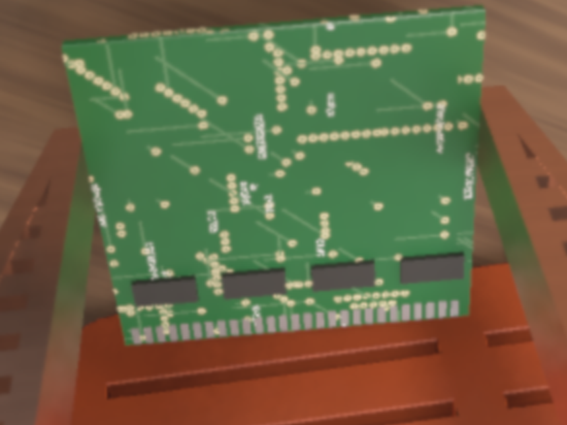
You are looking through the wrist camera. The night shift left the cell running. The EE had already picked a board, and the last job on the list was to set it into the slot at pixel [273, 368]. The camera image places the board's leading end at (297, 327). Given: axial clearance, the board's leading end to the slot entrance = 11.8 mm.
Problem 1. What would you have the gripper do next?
Tilt the board's back end 4.9° closer to the camera, pivoting on its leading end. Turn it 2.7° counterclockwise, as seen from its back end. Shift the board 4.7 mm left and 0.5 mm farther from the camera. Then push it straight in.
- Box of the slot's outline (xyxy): [106, 339, 439, 398]
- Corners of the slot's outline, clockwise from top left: (107, 384), (436, 339), (439, 352), (106, 398)
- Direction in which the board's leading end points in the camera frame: [0.07, 0.84, 0.54]
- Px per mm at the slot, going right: 5.8
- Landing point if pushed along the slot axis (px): (300, 368)
